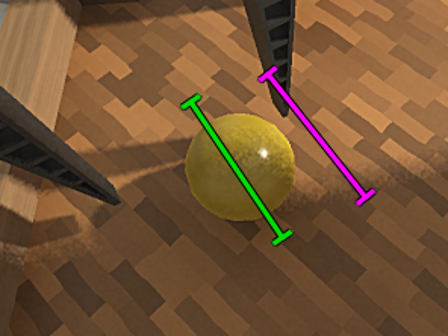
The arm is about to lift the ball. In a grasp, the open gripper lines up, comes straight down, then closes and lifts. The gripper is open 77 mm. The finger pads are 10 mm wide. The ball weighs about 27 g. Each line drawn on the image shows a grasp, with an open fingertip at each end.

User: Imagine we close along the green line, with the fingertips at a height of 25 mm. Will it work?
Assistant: Yes.
